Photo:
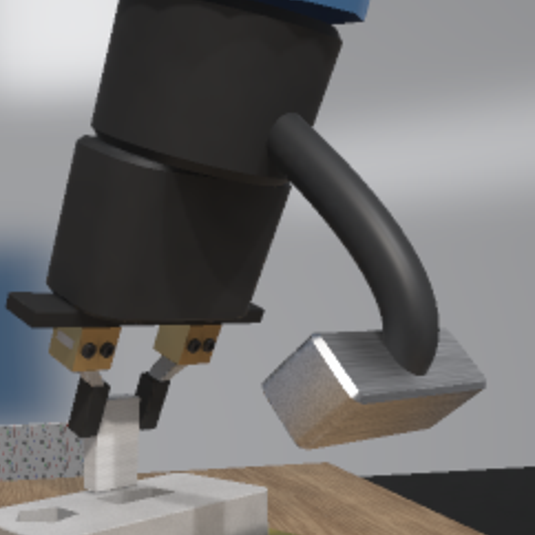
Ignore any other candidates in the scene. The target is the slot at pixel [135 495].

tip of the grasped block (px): (110,487)
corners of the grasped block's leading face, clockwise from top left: (85,489), (124,482), (134,485), (96,492)
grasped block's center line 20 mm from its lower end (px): (111,438)
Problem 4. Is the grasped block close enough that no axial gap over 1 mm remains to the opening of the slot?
yes
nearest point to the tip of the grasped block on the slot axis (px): (135,493)
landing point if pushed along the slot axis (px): (110,489)
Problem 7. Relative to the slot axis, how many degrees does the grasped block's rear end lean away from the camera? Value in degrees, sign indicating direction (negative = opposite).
-2
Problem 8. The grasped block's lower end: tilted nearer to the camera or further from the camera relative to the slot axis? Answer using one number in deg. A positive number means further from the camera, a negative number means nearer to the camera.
2
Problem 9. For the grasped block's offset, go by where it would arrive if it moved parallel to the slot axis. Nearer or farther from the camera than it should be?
farther
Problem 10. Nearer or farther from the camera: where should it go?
nearer
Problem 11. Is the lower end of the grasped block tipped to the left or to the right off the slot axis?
left
